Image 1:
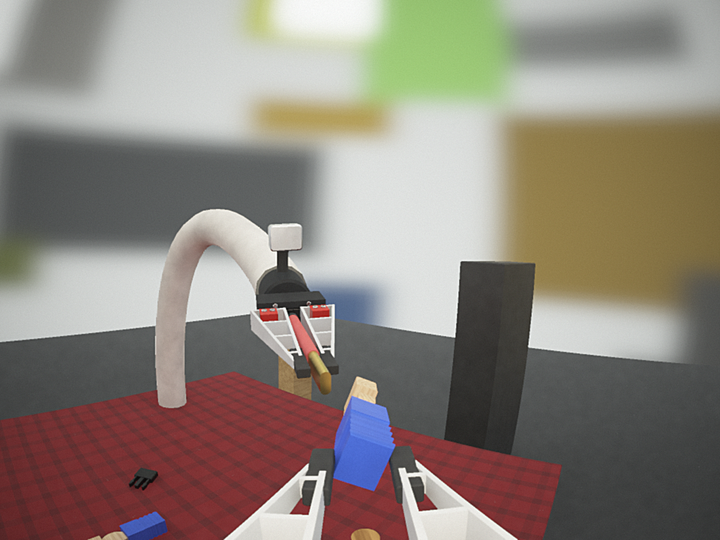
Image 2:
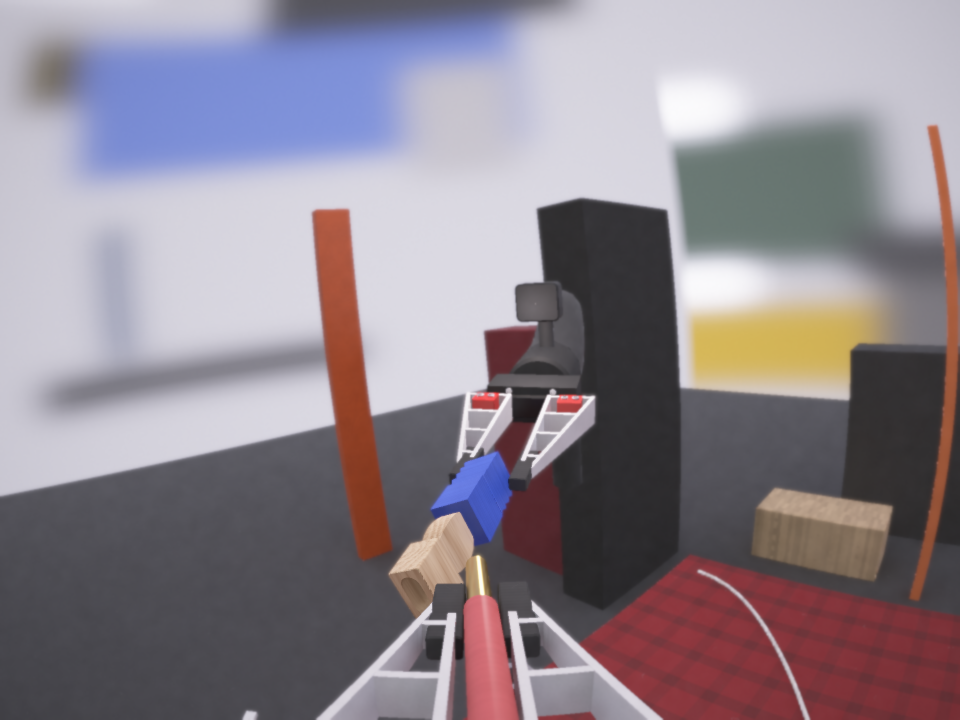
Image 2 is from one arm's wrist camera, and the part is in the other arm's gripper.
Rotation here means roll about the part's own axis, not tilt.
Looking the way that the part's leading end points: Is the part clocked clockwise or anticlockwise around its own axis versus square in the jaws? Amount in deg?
clockwise, 22.9°
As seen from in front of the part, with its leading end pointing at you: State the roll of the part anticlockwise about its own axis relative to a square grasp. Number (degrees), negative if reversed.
22.9
